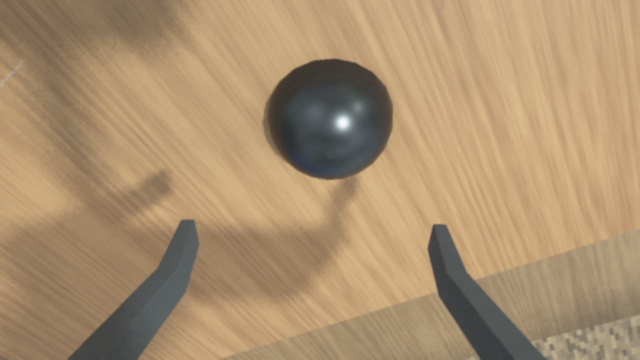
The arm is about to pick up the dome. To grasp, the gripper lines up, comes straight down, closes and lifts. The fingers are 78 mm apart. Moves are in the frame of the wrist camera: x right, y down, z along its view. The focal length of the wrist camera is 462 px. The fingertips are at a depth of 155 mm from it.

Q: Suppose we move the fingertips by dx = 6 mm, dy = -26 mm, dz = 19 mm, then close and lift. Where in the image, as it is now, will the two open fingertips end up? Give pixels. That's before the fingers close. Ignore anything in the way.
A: (225, 158) and (433, 162)

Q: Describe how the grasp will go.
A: The fingers miss it, and close on air.

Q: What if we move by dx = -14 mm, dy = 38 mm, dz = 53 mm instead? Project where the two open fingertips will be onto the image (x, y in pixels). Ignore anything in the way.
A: (197, 304) and (370, 307)

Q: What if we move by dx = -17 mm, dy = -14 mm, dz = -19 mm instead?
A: (120, 191) and (387, 196)

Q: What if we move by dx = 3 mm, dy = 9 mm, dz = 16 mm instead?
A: (216, 253) and (427, 256)

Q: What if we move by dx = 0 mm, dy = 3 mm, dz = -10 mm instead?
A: (188, 246) and (437, 250)

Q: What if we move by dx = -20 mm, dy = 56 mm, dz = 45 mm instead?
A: (179, 350) and (359, 352)

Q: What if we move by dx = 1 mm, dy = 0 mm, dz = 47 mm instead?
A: (228, 220) and (407, 223)
